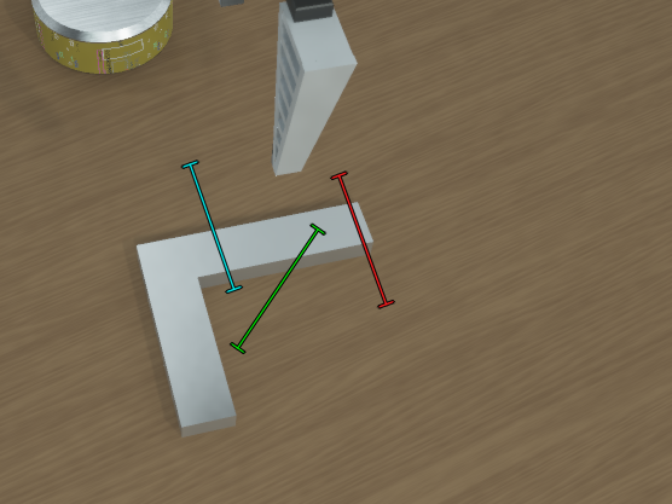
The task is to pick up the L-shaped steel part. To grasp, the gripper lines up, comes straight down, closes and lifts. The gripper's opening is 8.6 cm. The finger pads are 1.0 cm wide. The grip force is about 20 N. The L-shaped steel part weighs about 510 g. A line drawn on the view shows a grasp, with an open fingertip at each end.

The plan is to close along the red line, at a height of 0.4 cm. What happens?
It swings in the fingers, since they grip too far from its center of mass.
